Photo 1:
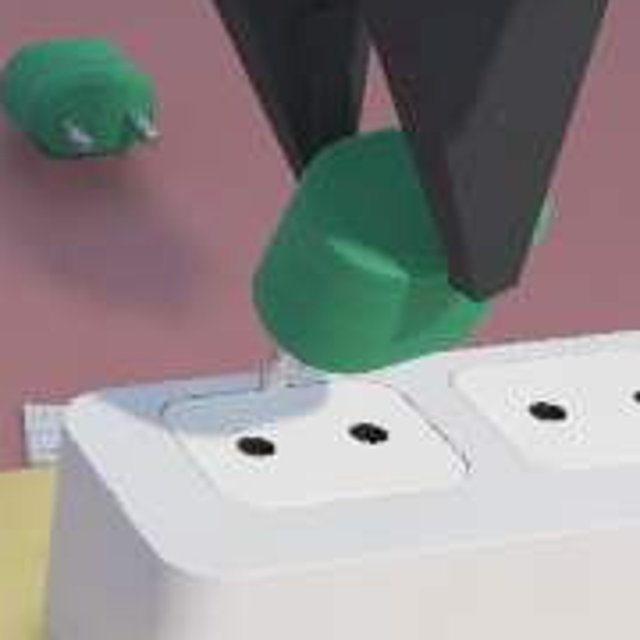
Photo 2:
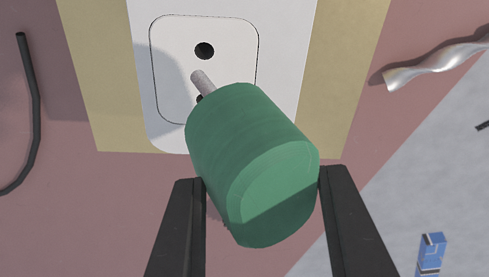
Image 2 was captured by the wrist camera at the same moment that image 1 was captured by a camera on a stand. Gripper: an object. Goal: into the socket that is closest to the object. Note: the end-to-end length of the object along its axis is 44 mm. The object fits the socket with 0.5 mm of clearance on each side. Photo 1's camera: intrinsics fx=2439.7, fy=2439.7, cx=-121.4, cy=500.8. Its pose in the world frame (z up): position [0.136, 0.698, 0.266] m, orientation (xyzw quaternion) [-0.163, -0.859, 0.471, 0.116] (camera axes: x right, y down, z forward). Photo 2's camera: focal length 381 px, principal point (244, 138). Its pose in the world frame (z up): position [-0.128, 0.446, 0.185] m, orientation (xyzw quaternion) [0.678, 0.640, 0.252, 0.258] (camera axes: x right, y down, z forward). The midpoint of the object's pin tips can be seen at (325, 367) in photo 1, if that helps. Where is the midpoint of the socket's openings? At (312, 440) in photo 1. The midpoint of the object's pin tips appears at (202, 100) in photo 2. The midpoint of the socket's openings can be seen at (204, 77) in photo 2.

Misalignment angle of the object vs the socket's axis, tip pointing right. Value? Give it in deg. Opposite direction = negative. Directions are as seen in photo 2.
-27

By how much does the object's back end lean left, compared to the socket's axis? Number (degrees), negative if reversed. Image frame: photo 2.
-27

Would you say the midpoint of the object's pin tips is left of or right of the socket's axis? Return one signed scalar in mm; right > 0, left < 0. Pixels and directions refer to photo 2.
0

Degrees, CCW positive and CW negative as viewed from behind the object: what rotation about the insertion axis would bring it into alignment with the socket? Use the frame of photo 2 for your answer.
-10°
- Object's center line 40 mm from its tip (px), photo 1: (421, 205)
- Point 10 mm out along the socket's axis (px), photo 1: (322, 383)
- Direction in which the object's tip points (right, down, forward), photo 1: [-0.18, 0.51, 0.84]
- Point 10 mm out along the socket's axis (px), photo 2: (202, 95)
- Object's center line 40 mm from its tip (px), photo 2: (271, 193)
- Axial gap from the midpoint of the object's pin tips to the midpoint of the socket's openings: 13 mm
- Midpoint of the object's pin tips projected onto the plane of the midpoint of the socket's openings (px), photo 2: (205, 77)
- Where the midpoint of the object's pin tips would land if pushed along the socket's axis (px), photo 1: (313, 440)
